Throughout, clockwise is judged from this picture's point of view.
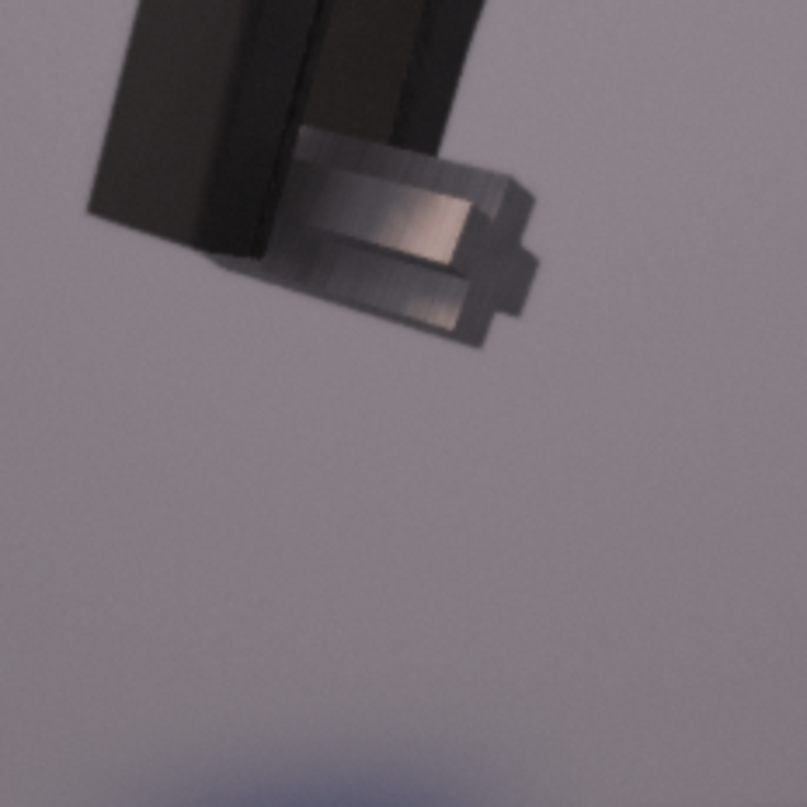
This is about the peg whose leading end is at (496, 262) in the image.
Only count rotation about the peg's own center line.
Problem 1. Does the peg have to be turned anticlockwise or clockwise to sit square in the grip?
anticlockwise
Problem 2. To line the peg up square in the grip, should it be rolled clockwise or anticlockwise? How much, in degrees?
anticlockwise, 15°
